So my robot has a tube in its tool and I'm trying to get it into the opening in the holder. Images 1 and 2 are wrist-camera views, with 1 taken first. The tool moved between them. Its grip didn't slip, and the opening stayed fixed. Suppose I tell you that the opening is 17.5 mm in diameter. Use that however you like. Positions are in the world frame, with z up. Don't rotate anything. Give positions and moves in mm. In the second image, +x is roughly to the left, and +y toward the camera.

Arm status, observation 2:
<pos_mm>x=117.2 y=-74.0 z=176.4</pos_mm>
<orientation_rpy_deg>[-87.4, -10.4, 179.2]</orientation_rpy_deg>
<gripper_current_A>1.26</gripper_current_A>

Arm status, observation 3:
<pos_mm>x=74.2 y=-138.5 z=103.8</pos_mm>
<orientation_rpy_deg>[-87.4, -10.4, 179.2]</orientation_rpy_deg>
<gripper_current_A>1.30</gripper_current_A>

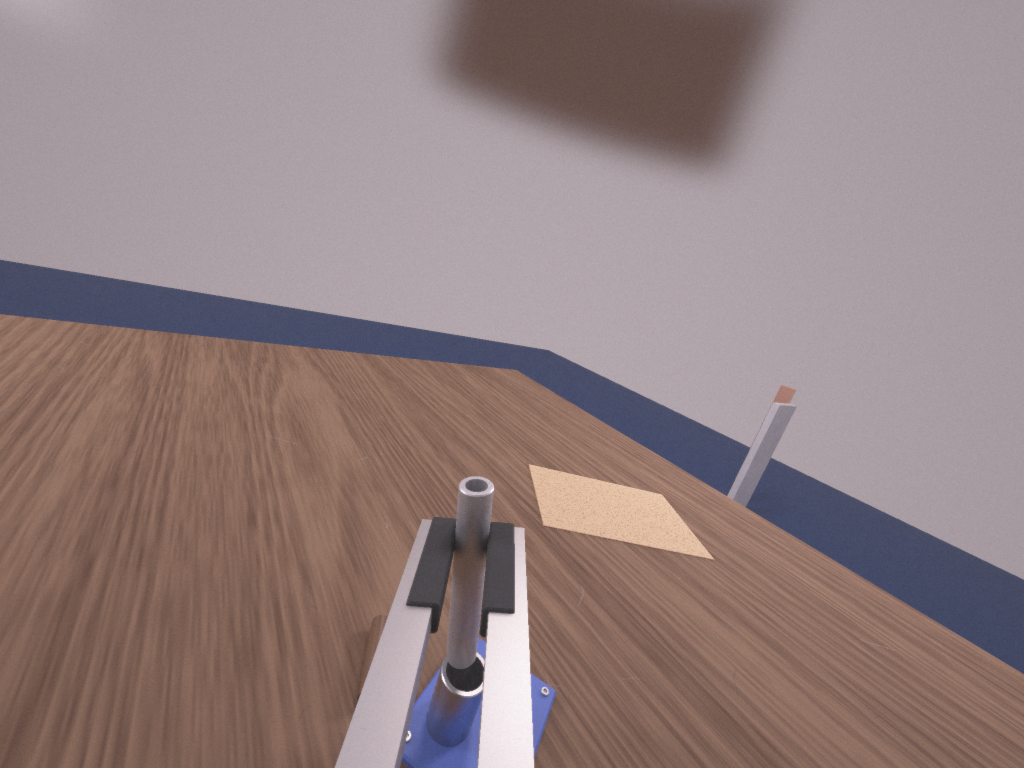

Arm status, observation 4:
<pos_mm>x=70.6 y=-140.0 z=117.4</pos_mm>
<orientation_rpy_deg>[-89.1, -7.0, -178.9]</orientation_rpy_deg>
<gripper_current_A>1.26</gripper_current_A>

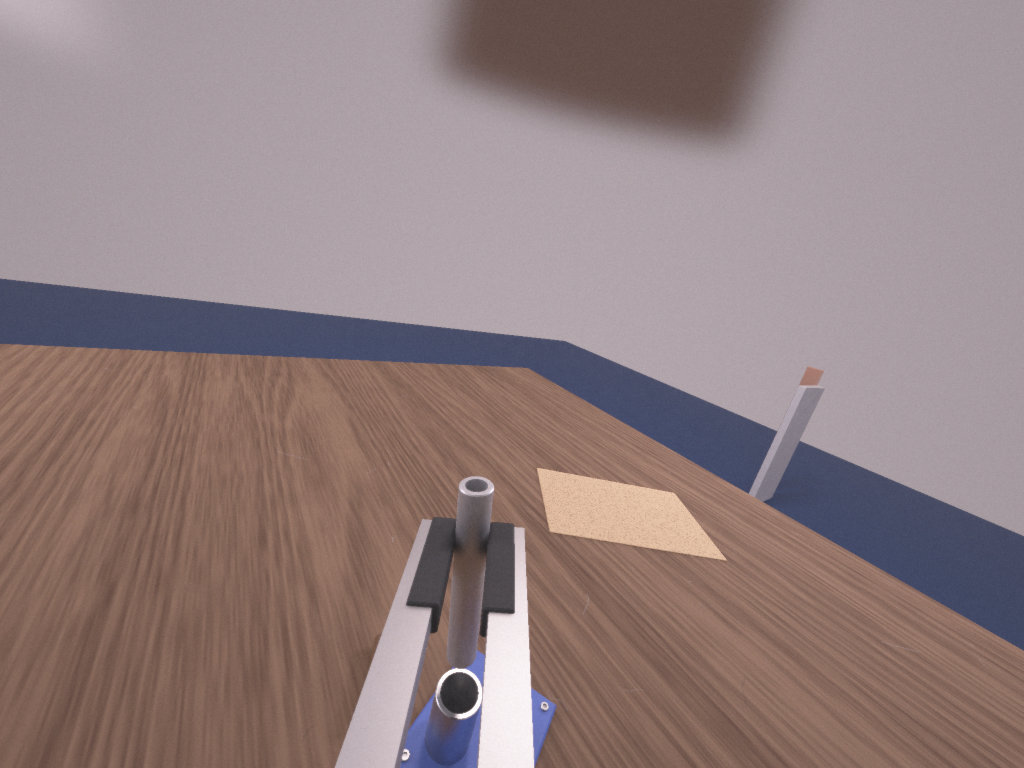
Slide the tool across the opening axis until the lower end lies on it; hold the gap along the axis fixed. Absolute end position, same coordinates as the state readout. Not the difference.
x=67.7 y=-133.9 z=117.4
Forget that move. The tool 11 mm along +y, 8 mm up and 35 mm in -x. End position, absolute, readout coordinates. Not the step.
x=35.6 y=-129.0 z=125.4
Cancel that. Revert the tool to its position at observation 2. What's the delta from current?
x=46.6 y=66.0 z=59.0
